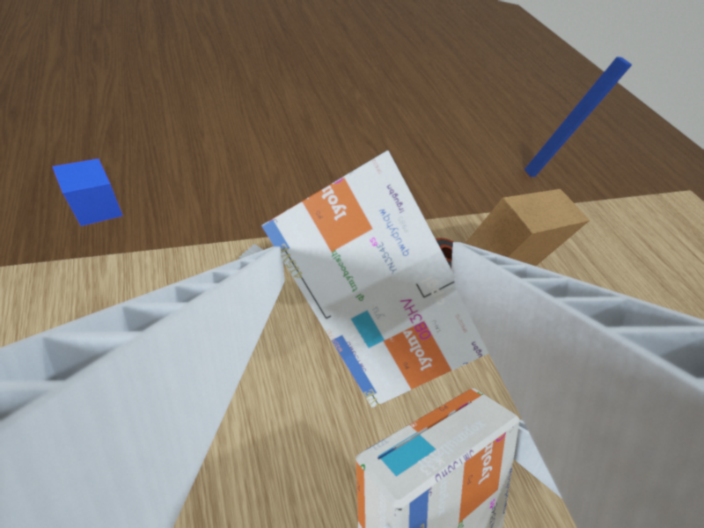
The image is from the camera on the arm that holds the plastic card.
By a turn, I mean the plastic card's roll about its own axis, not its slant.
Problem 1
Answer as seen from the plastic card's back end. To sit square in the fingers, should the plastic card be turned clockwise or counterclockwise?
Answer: counterclockwise

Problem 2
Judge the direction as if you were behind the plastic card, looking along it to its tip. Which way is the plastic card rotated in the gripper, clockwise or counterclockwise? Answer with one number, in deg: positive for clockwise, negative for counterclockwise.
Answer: 2

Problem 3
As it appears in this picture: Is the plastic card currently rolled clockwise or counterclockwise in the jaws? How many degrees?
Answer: clockwise, 2°
